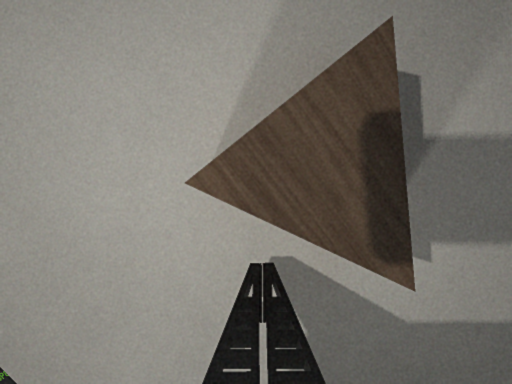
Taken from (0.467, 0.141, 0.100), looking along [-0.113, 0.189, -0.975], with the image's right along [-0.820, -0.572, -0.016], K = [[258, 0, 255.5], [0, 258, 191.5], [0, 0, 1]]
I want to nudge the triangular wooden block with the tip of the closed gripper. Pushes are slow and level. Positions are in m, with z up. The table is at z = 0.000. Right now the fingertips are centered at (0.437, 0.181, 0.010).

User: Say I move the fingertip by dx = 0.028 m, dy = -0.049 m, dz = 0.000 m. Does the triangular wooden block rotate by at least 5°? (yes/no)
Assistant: yes

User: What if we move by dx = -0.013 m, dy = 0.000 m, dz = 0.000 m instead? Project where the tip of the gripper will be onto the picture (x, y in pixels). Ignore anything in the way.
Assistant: (290, 285)
